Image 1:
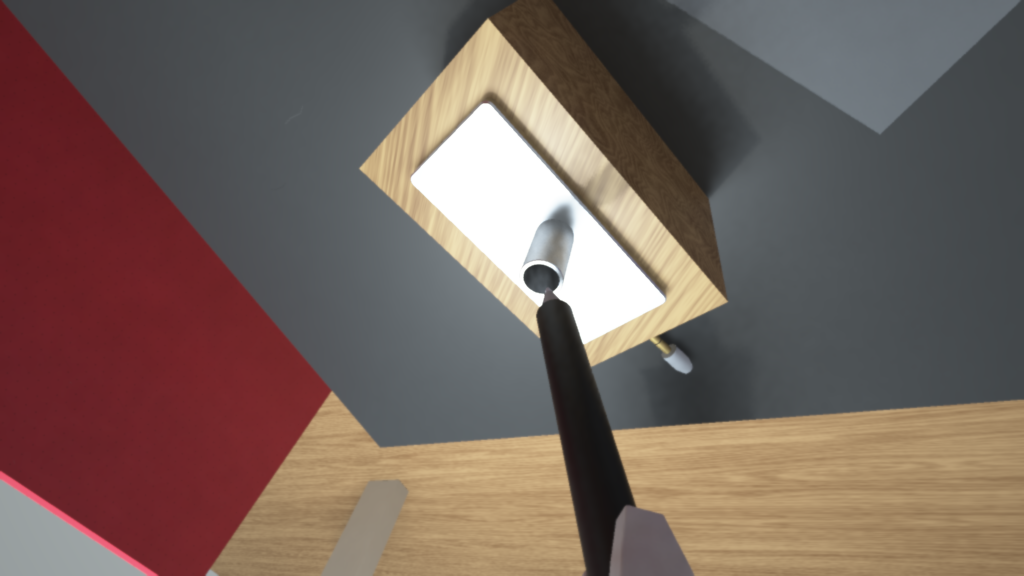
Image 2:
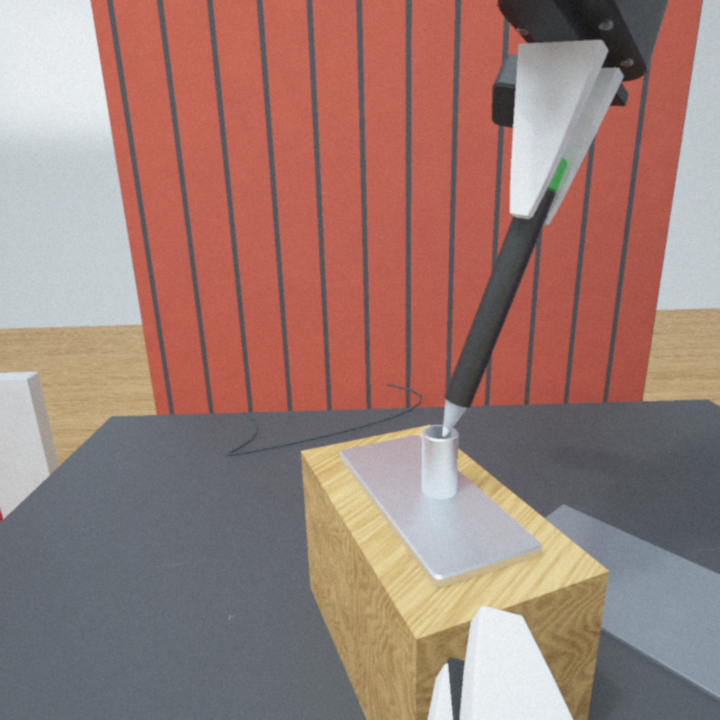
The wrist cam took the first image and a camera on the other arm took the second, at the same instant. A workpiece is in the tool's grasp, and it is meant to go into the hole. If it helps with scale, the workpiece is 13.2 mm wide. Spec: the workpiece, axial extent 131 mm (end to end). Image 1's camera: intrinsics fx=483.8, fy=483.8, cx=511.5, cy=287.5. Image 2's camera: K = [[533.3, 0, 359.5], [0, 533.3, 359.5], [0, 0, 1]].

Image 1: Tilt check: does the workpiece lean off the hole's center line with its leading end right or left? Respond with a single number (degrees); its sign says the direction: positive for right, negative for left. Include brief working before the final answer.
Leading end at (547,289)
50 mm back along its center line: (569,371)
If it were straight, that would be at (519,385)
The difference has a component of 42.5 px right
At about 3.31 px/mm, that's 42.5 / 3.31 = 12.8 mm
Its rear end leans asin(12.8 / 50) = 15° that way, so its leading end points left
=> -15

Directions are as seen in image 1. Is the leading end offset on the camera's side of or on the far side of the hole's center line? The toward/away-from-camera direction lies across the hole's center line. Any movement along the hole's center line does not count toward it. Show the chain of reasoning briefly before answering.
Image 1: leading end at (547,289), hole at (541,279)
Image 2: leading end at (443,435), hole at (440,432)
Let g be the gap along the axis, d the offset away from image 1's camera, and s the offset to the right in image 1
s ≈ 3.5 mm
In image 1 it looks 2.8 mm out along the axis: 0.61 g + 0.8 d - 0.01 s = 2.8
In image 2 it looks -1.7 mm out along the axis: 0.9 g - 0.39 d - 0.19 s = -1.7
Solving: g = 0.3 mm, d = 3.3 mm
=> Far side

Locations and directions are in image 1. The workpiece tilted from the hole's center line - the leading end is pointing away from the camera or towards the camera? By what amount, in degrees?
Away, 11°

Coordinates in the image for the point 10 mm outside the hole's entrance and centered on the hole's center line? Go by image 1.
(536,294)

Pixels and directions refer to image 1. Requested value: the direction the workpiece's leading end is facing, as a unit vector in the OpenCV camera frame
[-0.06, -0.49, 0.87]

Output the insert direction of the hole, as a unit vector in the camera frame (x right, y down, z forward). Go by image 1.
[0.23, -0.59, 0.77]

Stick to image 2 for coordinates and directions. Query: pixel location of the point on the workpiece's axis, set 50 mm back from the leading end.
(481,339)

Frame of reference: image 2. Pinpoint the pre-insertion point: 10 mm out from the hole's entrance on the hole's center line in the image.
(440,413)

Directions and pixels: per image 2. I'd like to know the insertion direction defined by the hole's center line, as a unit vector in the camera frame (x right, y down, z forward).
[0.03, 0.95, 0.31]

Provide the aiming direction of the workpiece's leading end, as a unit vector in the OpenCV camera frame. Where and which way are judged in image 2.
[-0.29, 0.91, 0.29]

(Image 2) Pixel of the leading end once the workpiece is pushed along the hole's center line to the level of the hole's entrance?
(443,436)

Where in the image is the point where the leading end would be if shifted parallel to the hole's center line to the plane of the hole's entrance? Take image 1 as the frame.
(547,288)

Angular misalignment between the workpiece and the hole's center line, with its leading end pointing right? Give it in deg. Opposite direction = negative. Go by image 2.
-18

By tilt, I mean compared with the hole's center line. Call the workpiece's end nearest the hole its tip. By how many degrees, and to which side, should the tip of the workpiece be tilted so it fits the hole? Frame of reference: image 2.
18° to the right

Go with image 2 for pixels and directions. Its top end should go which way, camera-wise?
Toward the camera.

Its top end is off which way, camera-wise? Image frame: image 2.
Away from the camera.

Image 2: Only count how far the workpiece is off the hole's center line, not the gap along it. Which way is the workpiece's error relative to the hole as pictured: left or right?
Right

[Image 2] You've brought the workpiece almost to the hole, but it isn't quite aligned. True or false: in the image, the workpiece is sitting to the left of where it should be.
False
